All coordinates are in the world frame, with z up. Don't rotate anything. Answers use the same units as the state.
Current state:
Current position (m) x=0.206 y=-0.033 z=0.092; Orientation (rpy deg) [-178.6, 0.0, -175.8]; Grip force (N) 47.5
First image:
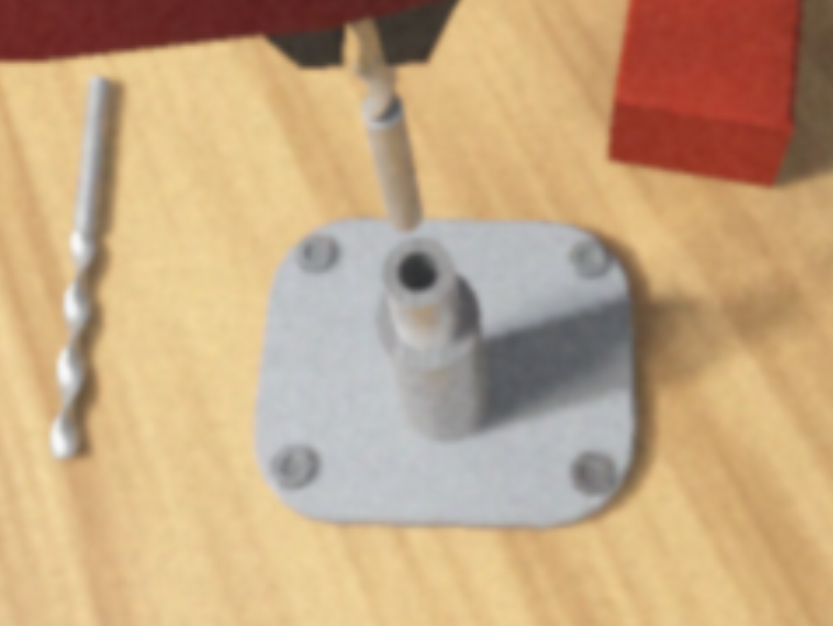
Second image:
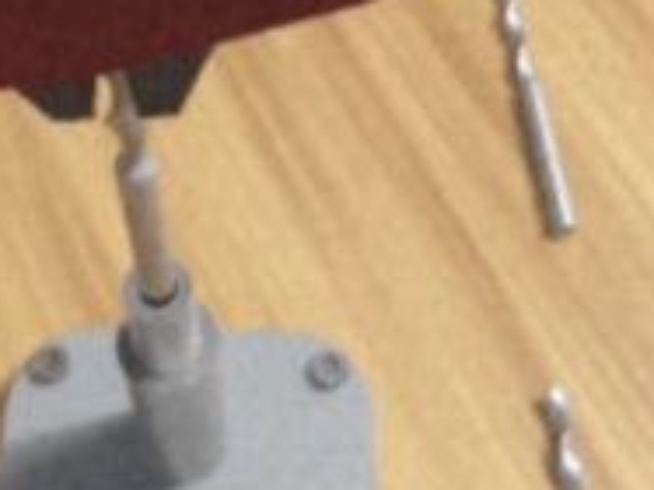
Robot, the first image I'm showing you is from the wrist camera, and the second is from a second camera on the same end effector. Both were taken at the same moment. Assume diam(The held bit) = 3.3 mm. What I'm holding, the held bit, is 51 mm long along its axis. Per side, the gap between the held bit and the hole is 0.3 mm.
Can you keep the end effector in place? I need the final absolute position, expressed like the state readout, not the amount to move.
x=0.206 y=-0.033 z=0.092
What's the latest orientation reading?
[-178.6, 0.0, -175.8]
